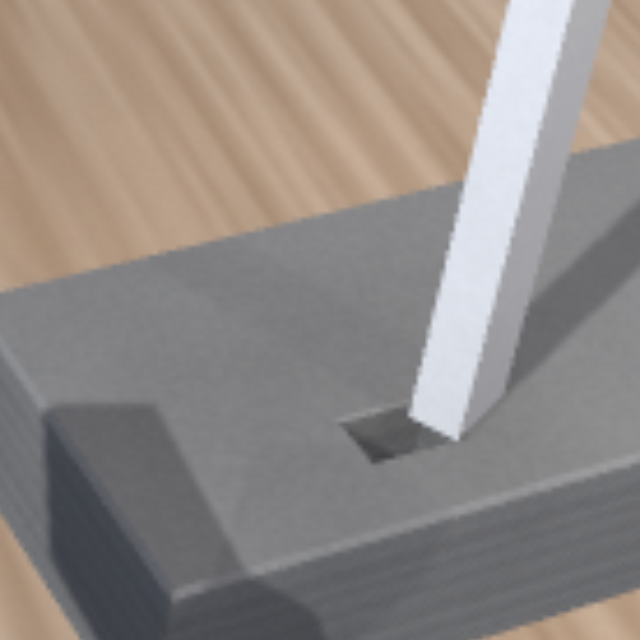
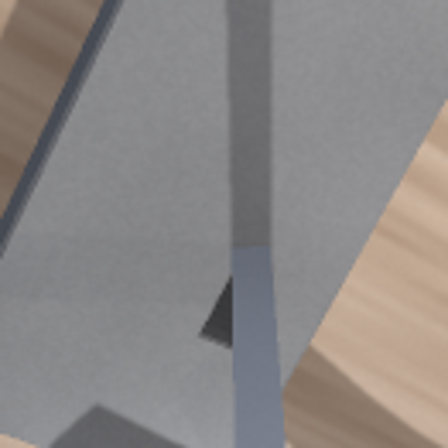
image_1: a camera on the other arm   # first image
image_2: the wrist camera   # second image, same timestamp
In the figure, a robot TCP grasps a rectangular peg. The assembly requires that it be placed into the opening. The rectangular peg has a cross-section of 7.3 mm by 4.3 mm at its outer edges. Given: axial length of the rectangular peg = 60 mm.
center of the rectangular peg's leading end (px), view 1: (456, 405)
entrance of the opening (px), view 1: (402, 427)
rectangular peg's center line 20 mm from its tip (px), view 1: (511, 190)
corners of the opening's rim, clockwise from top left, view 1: (341, 419), (429, 395), (463, 435), (374, 460)
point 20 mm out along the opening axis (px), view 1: (452, 217)
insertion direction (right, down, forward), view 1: [-0.04, 0.73, 0.68]
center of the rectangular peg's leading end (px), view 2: (252, 277)
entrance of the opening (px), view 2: (235, 314)
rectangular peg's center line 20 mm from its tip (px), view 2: (256, 373)
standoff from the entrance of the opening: 0.0003 m
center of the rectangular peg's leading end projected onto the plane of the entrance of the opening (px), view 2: (252, 275)
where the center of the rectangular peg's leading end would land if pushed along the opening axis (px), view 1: (455, 408)

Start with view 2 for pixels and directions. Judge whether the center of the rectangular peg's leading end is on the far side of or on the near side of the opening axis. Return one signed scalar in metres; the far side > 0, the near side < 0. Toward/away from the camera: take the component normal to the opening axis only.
-0.0046

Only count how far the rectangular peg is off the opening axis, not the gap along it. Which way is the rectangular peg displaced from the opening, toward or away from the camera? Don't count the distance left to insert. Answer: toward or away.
toward

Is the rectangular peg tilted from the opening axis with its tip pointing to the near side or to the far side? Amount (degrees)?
2 degrees to the far side

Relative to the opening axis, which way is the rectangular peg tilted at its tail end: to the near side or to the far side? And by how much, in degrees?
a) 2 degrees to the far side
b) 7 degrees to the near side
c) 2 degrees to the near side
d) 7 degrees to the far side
c

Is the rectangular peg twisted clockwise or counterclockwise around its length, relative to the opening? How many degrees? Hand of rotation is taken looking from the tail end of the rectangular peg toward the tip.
28 degrees counterclockwise
